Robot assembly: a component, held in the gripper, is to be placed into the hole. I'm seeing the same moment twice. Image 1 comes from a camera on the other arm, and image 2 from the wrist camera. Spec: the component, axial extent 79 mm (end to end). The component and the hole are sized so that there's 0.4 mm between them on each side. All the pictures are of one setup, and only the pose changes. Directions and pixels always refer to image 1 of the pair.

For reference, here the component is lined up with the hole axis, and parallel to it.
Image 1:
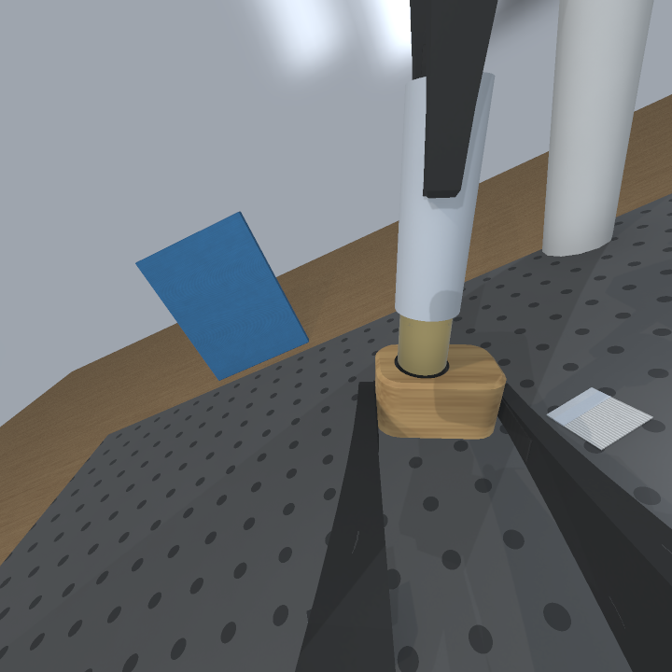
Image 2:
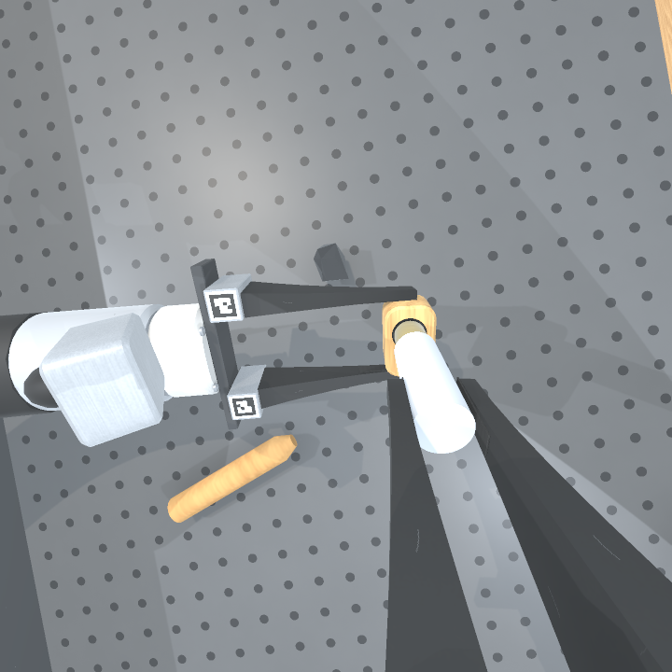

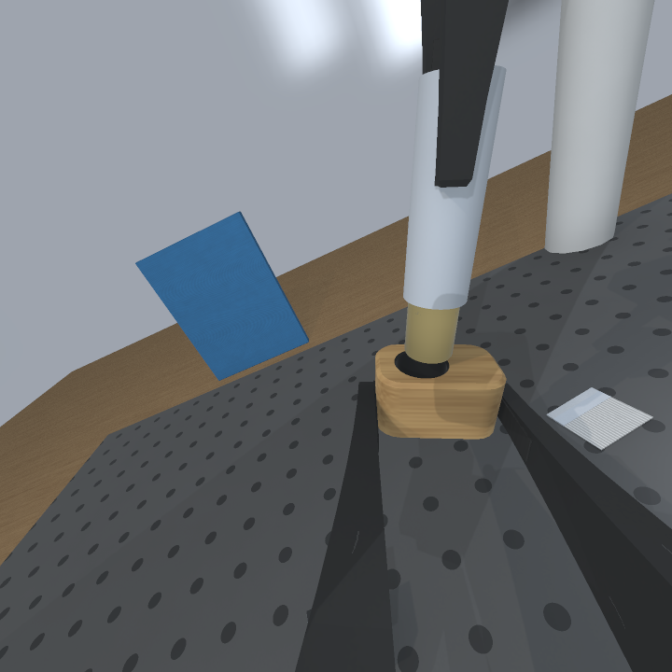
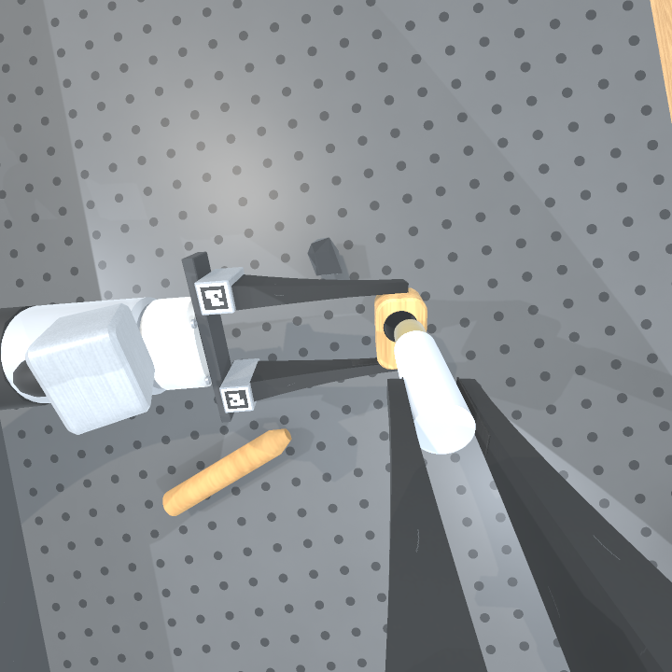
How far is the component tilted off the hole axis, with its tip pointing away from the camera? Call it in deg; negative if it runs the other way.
0
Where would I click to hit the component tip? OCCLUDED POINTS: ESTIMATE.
[427, 351]

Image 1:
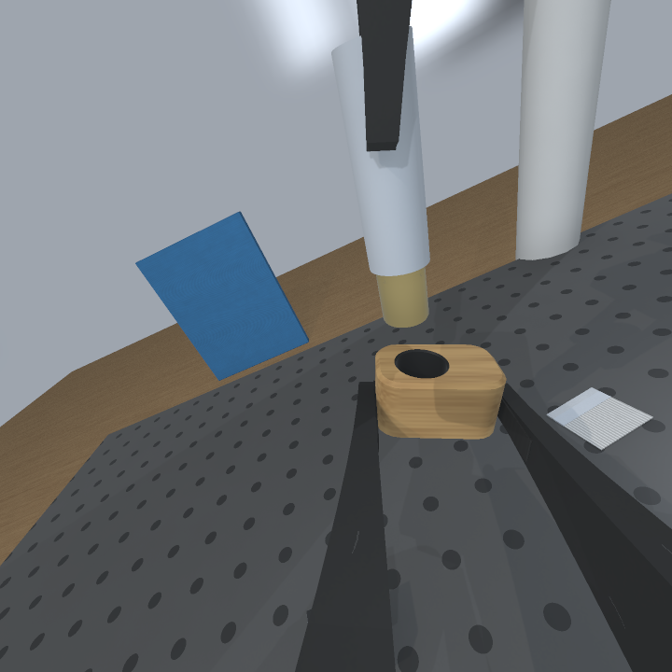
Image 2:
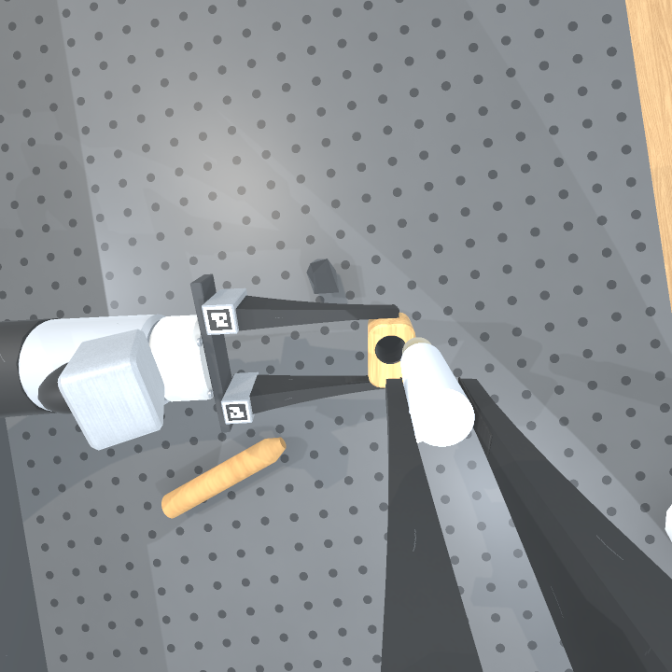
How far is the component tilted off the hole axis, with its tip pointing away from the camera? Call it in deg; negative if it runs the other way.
6
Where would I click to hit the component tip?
[405, 316]

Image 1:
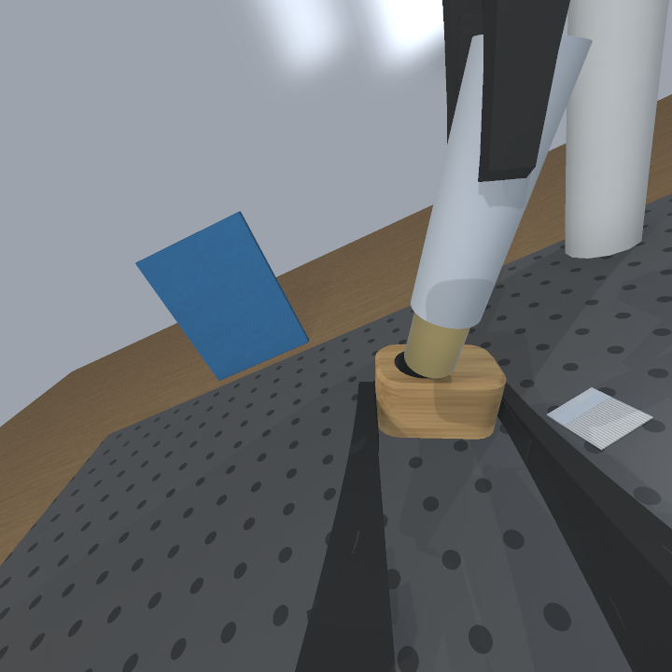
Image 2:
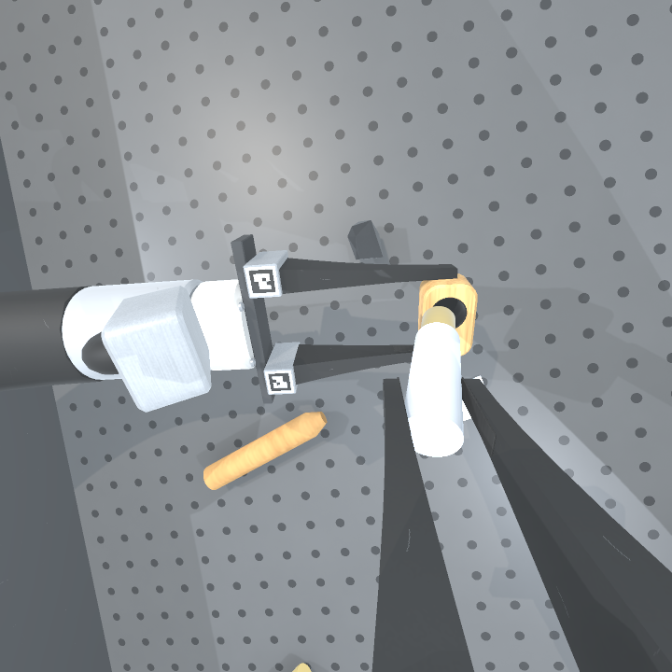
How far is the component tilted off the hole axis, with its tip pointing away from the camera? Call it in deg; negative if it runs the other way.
8
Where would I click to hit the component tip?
[428, 361]

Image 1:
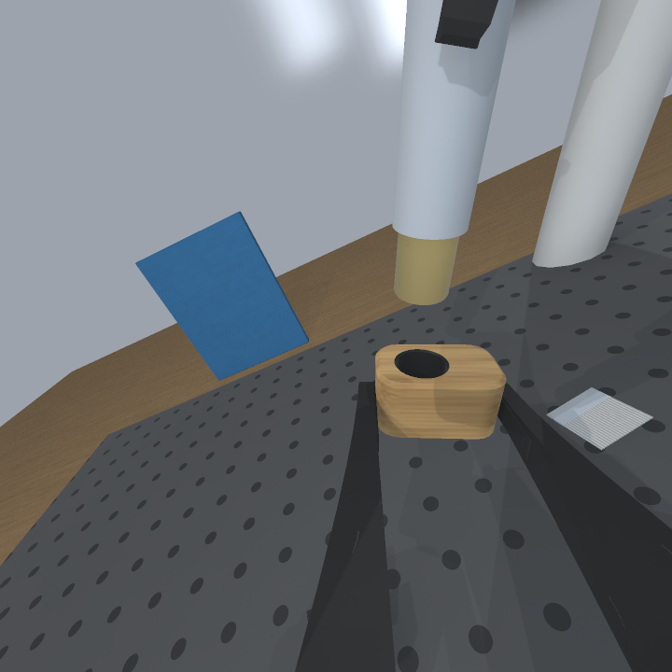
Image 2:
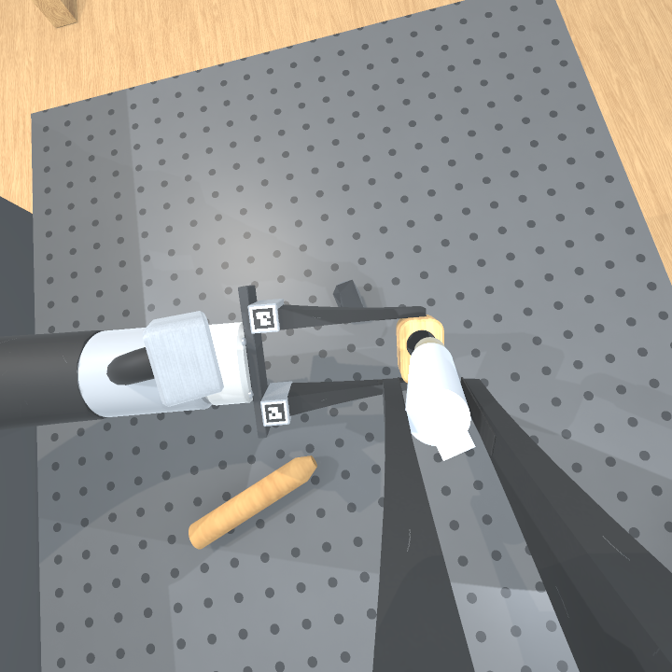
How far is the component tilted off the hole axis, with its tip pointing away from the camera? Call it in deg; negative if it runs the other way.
9
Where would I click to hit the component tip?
[420, 291]
